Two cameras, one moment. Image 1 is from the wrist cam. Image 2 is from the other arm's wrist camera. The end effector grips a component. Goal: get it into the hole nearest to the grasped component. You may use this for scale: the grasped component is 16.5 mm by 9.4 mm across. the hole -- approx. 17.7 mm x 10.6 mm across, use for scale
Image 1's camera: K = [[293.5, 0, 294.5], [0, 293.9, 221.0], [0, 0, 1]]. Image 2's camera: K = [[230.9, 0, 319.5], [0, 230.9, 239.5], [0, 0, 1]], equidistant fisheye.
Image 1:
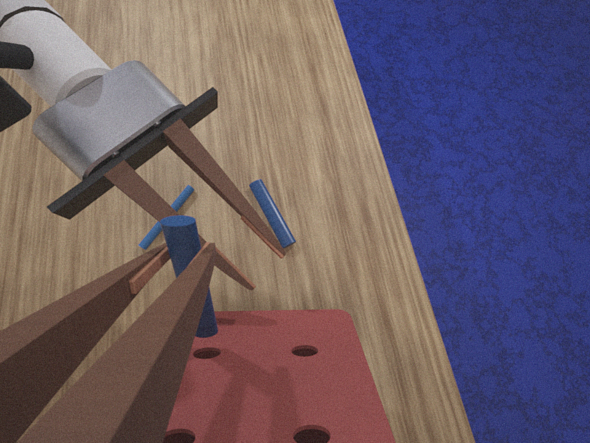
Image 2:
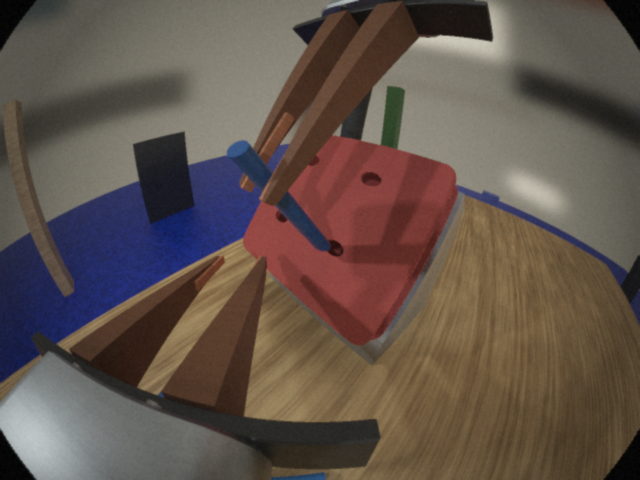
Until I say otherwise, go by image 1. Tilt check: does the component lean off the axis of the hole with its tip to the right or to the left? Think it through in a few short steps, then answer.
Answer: Tip at (205, 331)
50 mm back along its center line: (190, 272)
If it were straight, that would be at (197, 257)
The difference has a component of 7.8 px to the left
At about 1.92 px/mm, that's 7.8 / 1.92 = 4.1 mm
Its back end leans asin(4.1 / 50) = 5° that way, so its tip points to the right
So: Right

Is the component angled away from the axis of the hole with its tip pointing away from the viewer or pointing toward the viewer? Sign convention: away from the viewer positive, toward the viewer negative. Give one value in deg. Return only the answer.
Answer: 16

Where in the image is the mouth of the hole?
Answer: (207, 352)

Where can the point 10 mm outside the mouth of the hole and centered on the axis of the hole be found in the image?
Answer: (205, 339)

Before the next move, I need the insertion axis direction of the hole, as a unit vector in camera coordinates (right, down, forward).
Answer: [0.00, 0.96, 0.29]

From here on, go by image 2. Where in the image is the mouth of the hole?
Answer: (333, 247)

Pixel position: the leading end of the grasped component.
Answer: (320, 243)

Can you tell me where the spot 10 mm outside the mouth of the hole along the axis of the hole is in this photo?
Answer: (325, 244)

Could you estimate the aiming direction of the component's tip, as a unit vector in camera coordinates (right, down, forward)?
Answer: [0.41, 0.47, 0.78]

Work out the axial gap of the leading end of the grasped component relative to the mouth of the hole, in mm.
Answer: 16.1 mm

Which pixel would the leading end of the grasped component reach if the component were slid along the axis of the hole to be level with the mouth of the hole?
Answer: (333, 248)

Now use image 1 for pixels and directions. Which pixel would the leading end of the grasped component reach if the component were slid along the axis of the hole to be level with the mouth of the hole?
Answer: (207, 352)

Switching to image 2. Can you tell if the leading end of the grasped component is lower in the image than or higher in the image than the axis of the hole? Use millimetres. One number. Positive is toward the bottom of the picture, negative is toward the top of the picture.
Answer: 0.3
